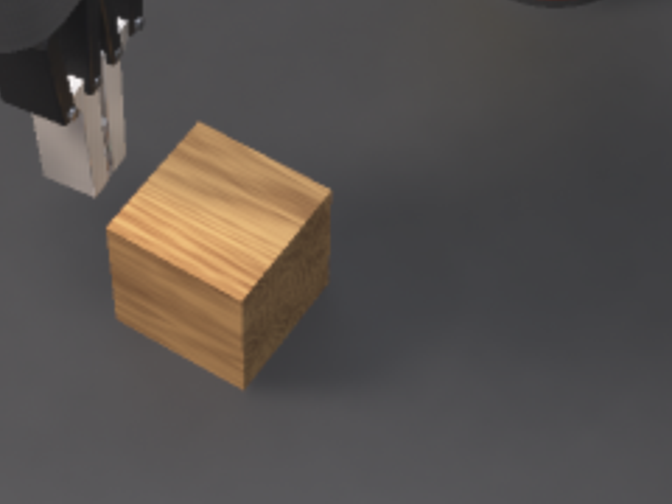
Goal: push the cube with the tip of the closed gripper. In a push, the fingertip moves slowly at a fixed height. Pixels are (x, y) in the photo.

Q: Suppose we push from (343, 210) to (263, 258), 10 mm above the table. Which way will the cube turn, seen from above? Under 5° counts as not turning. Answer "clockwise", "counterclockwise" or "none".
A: none
